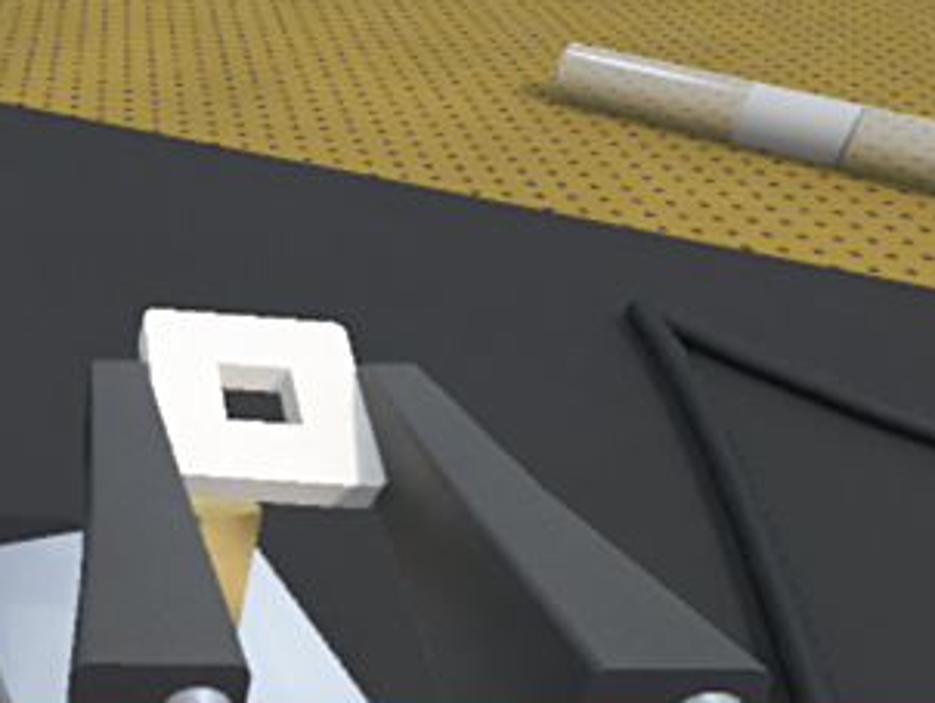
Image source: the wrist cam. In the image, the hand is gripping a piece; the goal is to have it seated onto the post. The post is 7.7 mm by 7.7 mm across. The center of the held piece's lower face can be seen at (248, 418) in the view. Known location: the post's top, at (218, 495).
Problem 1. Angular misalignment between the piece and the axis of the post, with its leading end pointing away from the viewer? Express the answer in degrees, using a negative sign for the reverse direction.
+13

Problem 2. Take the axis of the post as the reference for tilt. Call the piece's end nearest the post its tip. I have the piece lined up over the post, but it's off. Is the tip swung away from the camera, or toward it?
Away from the camera.

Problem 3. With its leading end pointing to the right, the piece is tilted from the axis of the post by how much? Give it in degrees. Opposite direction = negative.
-9

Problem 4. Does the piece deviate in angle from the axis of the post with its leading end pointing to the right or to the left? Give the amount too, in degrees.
left, 9°

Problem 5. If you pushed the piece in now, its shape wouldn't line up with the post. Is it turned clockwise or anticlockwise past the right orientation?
It's turned clockwise past it.

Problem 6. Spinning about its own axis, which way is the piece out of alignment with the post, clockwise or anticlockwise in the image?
It's out clockwise.

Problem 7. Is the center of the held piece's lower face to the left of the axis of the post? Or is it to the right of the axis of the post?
right

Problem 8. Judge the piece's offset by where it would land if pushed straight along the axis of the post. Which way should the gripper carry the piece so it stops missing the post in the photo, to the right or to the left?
It should carry it to the left.

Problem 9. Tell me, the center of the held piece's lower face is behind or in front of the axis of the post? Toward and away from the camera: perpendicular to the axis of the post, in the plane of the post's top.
behind

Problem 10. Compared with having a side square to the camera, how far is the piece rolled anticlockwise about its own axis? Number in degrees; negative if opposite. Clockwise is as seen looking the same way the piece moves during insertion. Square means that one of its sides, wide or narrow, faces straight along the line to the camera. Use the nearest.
+25

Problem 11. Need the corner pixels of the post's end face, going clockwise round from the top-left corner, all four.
(175, 481), (232, 471), (262, 510), (202, 521)

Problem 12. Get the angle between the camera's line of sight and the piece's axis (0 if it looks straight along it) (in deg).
44°

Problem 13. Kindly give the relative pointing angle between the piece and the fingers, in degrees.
75°

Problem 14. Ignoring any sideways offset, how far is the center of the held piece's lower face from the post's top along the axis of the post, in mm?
11 mm
